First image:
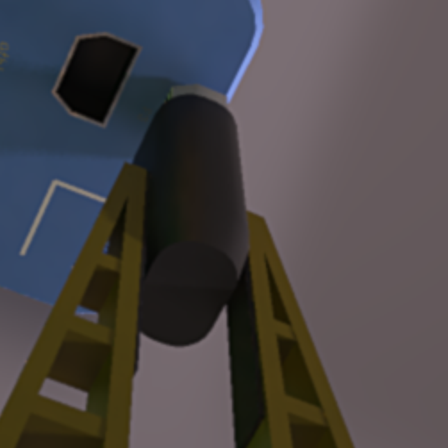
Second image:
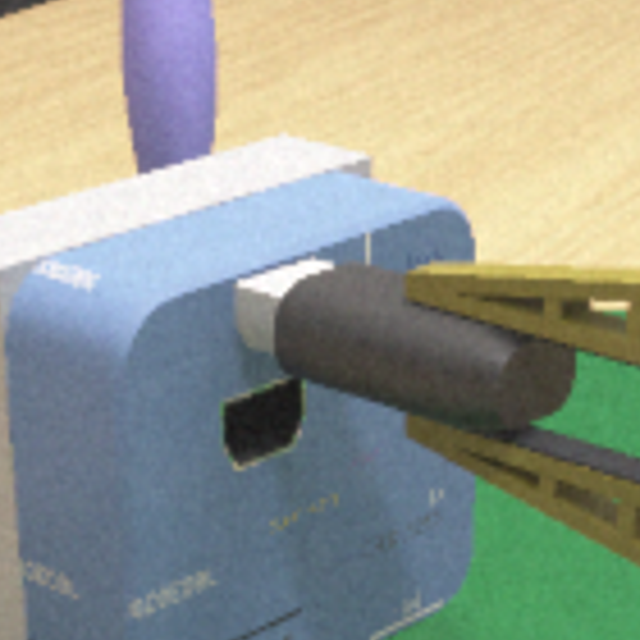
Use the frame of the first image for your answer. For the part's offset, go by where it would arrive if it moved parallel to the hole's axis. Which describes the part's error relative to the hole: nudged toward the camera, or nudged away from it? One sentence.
It's nudged away from the camera.

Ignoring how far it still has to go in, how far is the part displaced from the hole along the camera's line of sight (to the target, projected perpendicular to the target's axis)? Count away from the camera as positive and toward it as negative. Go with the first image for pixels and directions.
+6.4 mm

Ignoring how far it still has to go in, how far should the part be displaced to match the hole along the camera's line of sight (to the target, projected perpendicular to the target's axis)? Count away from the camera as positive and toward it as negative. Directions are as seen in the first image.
-6.4 mm

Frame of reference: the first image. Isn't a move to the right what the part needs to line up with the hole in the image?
No

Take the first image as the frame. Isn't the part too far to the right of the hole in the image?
Yes
